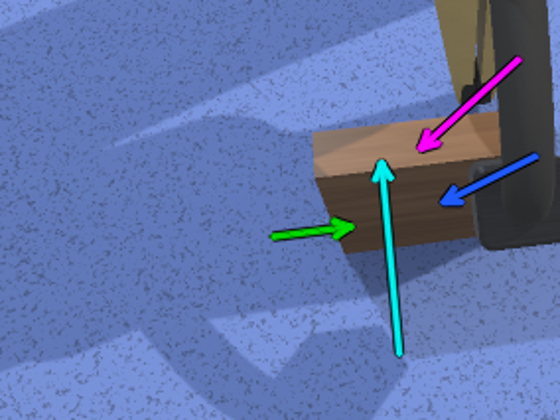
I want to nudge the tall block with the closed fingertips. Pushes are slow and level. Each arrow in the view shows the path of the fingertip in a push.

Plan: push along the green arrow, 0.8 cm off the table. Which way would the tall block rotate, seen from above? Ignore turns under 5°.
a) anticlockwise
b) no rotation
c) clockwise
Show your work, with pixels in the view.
The push goes from (273, 236) to (350, 226).
In the view, it goes mostly right.
The center of mass is at (421, 188). Projected to the push's height, it's at (424, 216).
The push's line passes through the center of mass.
Pushing right, through the center of mass, slides it with almost no turn.
Answer: b
